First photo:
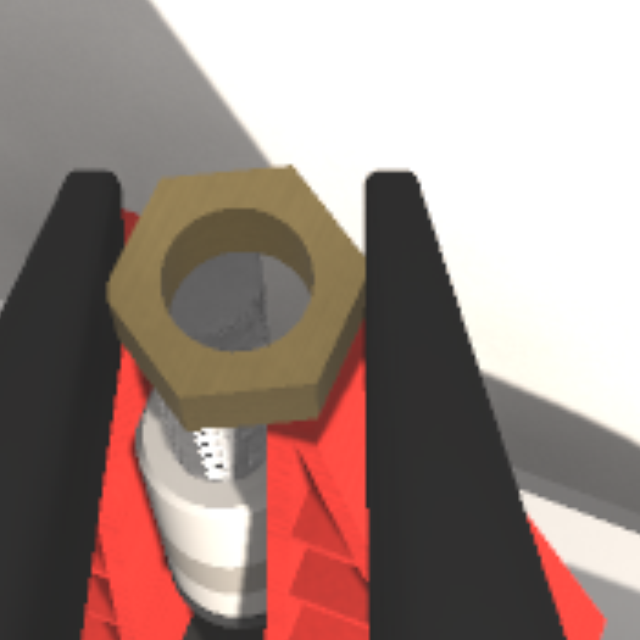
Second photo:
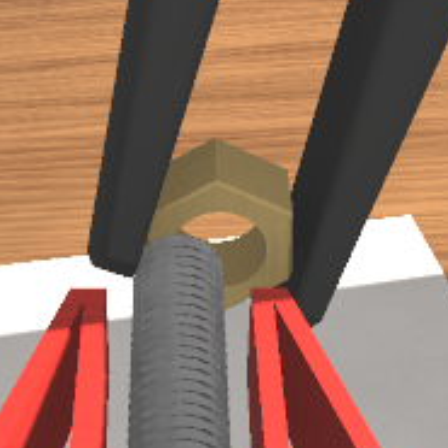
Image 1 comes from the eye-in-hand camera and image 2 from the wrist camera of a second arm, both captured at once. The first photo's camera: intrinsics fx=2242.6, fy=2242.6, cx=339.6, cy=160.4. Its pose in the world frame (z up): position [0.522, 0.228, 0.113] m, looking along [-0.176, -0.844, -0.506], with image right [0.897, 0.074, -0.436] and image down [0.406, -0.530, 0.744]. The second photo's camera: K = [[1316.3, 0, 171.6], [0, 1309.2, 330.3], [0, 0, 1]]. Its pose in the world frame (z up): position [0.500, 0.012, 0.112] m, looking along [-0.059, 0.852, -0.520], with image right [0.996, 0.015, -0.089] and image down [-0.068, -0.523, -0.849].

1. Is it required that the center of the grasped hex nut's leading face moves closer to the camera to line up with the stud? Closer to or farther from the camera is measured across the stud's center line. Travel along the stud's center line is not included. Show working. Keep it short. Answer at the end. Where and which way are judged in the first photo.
The first photo: leading end at [242, 319], stud at [196, 272]
The second photo: leading end at [219, 250], stud at [178, 267]
Let g be the gap along the axis, d the offset away from the first photo's camera, and s the offset to the right in the first photo
s ≈ 2.2 mm
In the first photo it looks -3.1 mm out along the axis: 0.36 g + 0.93 d - 0.02 s = -3.1
In the second photo it looks 1.5 mm out along the axis: 0.62 g - 0.67 d - 0.4 s = 1.5
Solving: g = 0.2 mm, d = -3.4 mm
So: No
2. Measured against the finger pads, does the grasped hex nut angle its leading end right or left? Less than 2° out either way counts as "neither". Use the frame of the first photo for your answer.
neither
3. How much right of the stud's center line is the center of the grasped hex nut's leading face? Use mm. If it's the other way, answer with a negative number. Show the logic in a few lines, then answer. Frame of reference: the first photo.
Leading end at [242, 319], stud at [196, 272]
Gap along the axis ≈ 0.2 mm
Pushed straight on, it lands at [242, 320]
Its miss has a component of 38.5 px right
Scale that way ≈ 17.35 px/mm
Offset = 38.5 / 17.35 = 2.2 mm
So: 2.2
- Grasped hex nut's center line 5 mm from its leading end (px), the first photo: [238, 290]
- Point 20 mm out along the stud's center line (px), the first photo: [172, 131]
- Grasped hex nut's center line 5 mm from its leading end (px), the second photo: [217, 217]
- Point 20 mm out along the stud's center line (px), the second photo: [177, 144]
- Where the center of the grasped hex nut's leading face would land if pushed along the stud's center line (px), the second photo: [219, 252]
